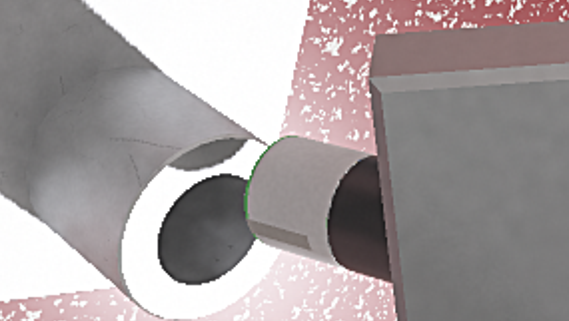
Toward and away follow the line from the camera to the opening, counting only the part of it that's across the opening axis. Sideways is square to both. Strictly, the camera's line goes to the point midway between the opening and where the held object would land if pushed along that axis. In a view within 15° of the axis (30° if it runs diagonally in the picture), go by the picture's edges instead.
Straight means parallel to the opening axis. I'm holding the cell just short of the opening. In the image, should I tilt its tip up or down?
Up
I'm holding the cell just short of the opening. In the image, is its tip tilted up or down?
Down
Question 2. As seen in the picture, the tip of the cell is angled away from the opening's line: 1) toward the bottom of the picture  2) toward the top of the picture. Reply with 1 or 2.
1
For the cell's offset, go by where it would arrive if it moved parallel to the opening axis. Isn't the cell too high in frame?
Yes
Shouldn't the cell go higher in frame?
No
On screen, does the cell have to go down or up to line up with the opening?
Down
